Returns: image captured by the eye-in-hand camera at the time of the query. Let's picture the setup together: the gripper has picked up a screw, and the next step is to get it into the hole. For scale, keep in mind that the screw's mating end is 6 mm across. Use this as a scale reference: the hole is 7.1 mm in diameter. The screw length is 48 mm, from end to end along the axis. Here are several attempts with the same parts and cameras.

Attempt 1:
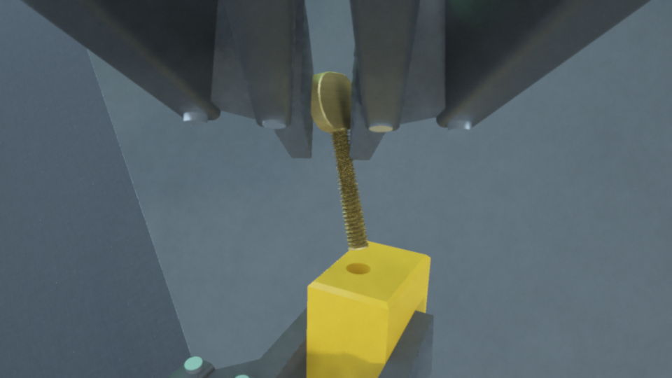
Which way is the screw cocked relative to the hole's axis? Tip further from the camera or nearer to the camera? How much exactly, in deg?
Nearer, 16°
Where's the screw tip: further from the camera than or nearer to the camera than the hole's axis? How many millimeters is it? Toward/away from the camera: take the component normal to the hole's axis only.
Nearer, 1 mm
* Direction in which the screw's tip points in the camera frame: [0.16, 0.99, 0.05]
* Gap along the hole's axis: 7 mm

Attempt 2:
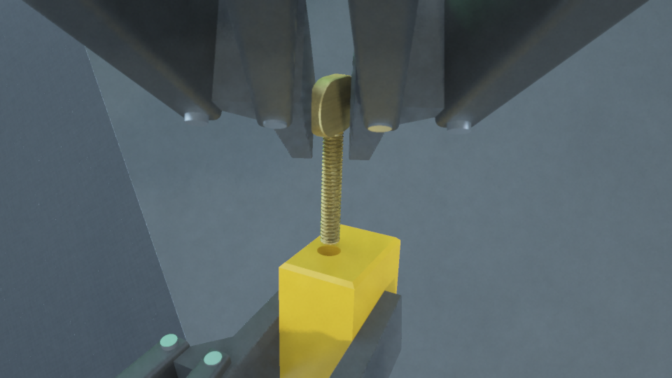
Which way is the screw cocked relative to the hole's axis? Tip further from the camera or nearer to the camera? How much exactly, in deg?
0°
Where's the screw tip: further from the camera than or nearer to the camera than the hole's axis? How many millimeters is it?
Further, 3 mm
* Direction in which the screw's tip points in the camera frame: [-0.03, 0.93, 0.35]
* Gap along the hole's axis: 2 mm
